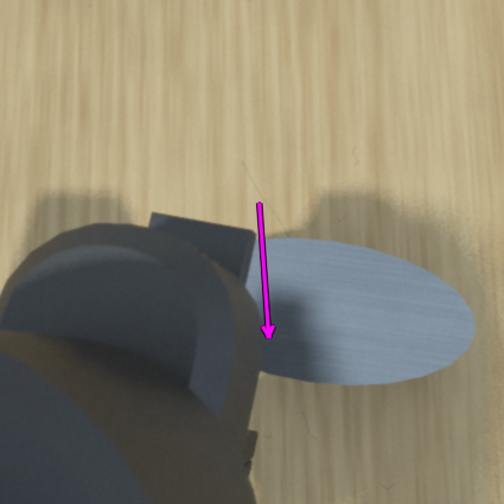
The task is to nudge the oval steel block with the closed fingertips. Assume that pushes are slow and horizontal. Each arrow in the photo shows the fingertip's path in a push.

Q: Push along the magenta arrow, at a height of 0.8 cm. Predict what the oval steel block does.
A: It slides, and turns counterclockwise by about 45° (seen from above).
